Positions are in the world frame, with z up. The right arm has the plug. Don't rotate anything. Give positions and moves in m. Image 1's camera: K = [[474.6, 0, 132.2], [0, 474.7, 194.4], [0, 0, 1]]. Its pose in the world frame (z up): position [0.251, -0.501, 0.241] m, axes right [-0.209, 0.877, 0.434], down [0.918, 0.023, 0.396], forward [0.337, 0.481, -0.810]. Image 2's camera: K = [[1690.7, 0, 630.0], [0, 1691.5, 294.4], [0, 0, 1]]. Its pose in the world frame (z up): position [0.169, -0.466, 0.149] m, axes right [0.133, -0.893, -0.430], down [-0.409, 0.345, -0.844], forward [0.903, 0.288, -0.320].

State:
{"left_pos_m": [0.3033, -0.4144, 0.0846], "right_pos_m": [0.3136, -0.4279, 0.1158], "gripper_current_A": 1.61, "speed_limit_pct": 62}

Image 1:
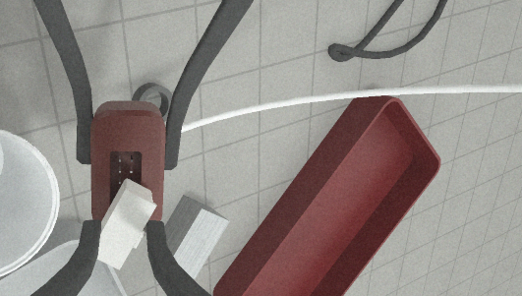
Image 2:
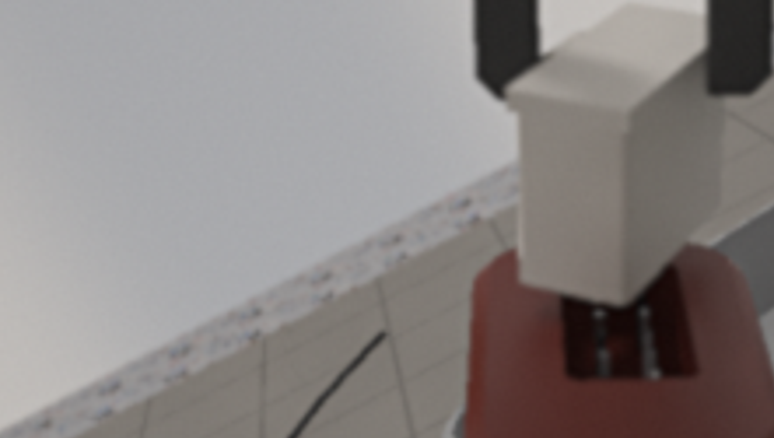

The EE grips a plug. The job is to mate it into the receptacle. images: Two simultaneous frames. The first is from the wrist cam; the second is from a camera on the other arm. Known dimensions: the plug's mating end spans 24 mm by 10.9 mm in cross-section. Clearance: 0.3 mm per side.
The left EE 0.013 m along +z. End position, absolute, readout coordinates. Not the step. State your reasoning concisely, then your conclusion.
Now at [0.3033, -0.4144, 0.0846]
Move by [0.0000, 0.0000, 0.0130]
x: 0.3033 + 0.0000 = 0.3033
y: -0.4144 + 0.0000 = -0.4144
z: 0.0846 + 0.0130 = 0.0976
Answer: [0.3033, -0.4144, 0.0976]
